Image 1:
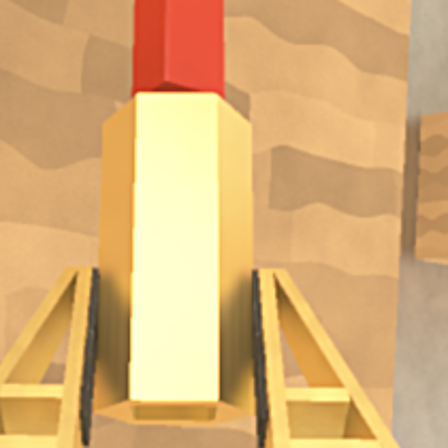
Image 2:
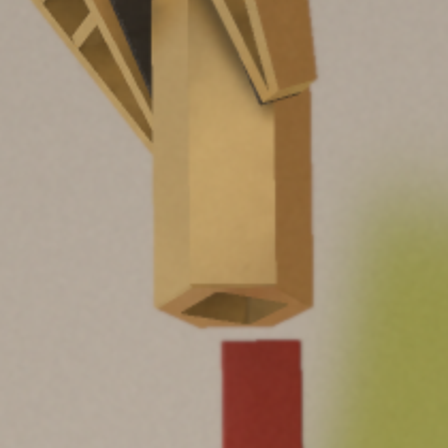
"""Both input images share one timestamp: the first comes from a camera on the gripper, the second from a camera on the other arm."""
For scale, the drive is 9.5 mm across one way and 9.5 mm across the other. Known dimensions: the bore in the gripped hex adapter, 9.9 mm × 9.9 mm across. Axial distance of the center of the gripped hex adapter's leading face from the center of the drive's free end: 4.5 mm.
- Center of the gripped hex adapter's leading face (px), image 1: [177, 122]
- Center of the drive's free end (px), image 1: [177, 103]
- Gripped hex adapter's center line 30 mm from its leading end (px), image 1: [174, 348]
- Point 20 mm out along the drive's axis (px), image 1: [175, 244]
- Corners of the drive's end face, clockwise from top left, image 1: [129, 108], [164, 80], [226, 98], [188, 125]
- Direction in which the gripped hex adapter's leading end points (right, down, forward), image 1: [0.01, -0.95, 0.30]
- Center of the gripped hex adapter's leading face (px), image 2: [234, 308]
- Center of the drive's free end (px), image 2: [261, 350]
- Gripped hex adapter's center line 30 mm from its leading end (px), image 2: [231, 63]
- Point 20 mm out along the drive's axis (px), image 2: [259, 188]
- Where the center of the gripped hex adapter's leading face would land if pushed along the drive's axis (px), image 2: [234, 346]
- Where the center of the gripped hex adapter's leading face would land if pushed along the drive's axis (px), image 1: [177, 90]
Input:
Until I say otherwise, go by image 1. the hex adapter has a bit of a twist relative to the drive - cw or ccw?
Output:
ccw
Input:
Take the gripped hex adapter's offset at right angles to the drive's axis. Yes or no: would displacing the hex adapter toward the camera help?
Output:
No
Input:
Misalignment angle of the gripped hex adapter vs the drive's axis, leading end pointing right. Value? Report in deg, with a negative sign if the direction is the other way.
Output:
0
